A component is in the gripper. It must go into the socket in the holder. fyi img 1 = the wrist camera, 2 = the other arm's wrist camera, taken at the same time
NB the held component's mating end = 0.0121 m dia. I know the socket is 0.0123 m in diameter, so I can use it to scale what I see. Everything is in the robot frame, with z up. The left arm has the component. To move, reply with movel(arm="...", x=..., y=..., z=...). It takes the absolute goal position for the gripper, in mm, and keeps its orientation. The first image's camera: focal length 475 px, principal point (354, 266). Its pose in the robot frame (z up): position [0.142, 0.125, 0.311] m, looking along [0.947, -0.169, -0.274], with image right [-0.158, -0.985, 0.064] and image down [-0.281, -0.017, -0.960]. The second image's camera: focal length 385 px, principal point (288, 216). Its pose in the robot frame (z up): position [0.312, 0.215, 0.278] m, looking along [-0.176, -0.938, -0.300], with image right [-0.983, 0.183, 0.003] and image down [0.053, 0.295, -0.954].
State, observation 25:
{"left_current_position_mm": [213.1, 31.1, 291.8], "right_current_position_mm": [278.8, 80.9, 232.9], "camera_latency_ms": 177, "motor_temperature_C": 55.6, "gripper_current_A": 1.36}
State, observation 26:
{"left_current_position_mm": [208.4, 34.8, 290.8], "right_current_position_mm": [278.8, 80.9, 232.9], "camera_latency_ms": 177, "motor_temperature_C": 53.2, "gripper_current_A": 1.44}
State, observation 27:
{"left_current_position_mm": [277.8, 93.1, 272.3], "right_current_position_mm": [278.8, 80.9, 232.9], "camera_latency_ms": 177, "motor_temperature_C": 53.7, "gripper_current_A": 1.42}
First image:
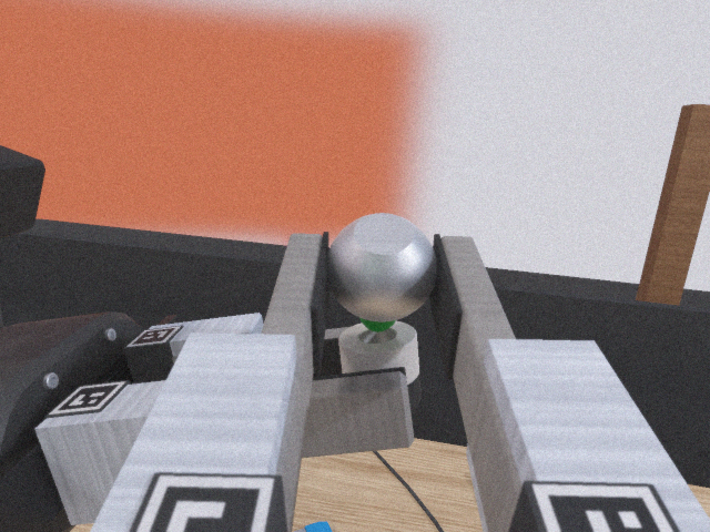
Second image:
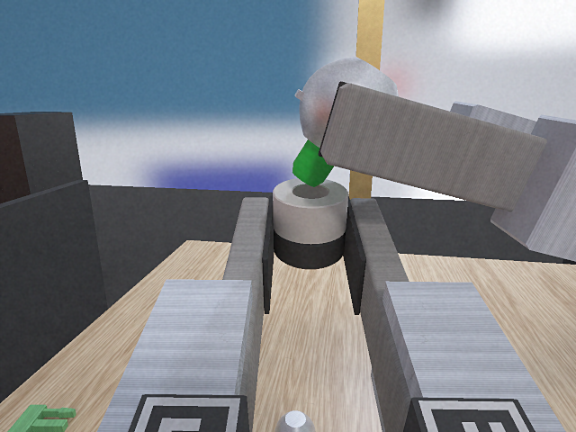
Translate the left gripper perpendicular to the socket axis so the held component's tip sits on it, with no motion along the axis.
movel(arm="left", x=275.6, y=94.0, z=272.2)

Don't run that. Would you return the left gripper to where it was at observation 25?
movel(arm="left", x=213.1, y=31.1, z=291.8)
